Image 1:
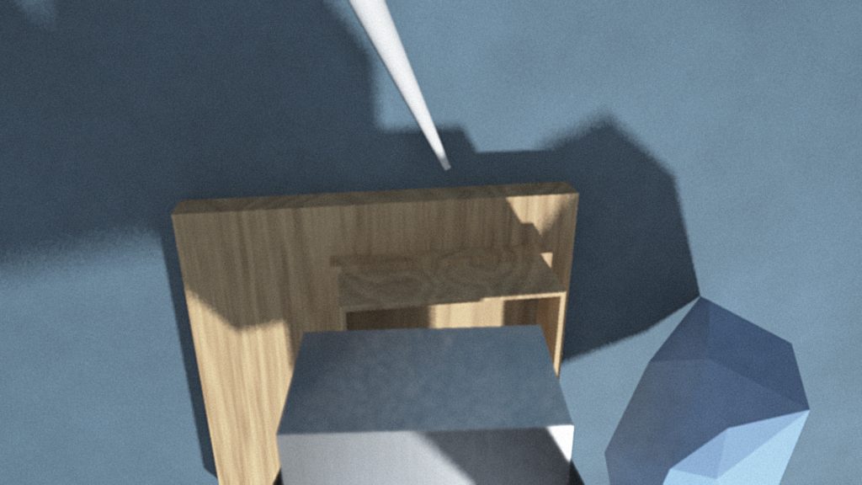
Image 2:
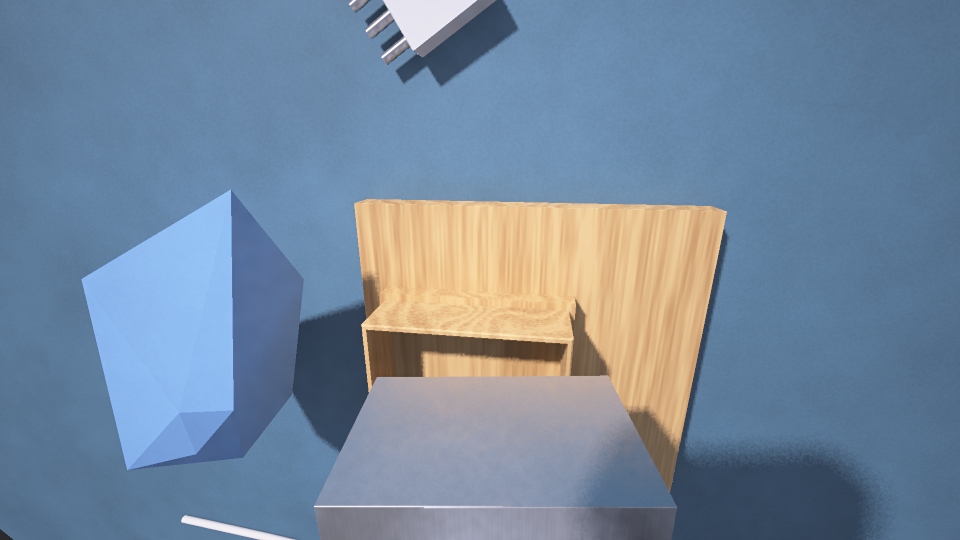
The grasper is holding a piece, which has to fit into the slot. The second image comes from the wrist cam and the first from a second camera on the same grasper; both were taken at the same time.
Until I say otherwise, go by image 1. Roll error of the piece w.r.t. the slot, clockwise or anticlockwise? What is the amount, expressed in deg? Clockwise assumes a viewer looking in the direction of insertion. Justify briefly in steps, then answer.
Across its leading end, its midline runs from (314, 424) to (534, 417)
Matched to the slot, that would run from (314, 422) to (534, 419)
So it's rolled about 1° anticlockwise
So: 1° anticlockwise
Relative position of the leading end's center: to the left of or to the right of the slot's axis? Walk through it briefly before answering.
Leading end at (424, 421), slot at (453, 392)
Gap along the axis ≈ 13.2 mm
Pushed straight in, it lands at (417, 388)
Its miss has a component of 33.9 px to the left
Scale that way ≈ 3.76 px/mm
Offset = 33.9 / 3.76 = 9.0 mm
So: left
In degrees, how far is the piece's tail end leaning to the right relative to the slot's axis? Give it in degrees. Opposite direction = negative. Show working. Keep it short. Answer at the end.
Leading end at (424, 421)
10 mm back along its center line: (425, 450)
If it were straight, that would be at (431, 449)
The difference has a component of 5.3 px to the left
At about 4.3 px/mm, that's 5.3 / 4.3 = 1.2 mm
Its tail end leans asin(1.2 / 10) = 7° that way, so its leading end points to the right
So: -7
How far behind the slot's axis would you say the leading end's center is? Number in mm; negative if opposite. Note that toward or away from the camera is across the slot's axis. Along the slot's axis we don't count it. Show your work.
Image 1: leading end at (424, 421), slot at (453, 392)
Image 2: leading end at (492, 468), slot at (464, 421)
Let g be the gap along the axis, d the offset away from image 1's camera, and s the offset to the right in image 1
s ≈ -9.0 mm
In image 1 it looks 4.6 mm out along the axis: 0.63 g + 0.78 d + 0.03 s = 4.6
In image 2 it looks 8.8 mm out along the axis: 0.66 g - 0.68 d + 0.32 s = 8.8
Solving: g = 13.2 mm, d = -4.4 mm
So: -4.4
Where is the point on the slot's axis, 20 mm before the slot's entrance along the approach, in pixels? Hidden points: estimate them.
(469, 444)
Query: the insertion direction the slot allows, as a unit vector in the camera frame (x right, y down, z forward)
[-0.15, -0.42, 0.90]
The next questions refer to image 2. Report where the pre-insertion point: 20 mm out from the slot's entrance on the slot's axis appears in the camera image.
(449, 477)
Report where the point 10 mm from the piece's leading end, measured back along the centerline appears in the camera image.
(493, 502)
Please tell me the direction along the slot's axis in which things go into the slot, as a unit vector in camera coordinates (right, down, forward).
[0.15, -0.31, 0.94]
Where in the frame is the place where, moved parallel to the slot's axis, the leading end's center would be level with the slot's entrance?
(497, 431)
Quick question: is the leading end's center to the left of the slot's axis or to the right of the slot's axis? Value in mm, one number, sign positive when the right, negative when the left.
10.0
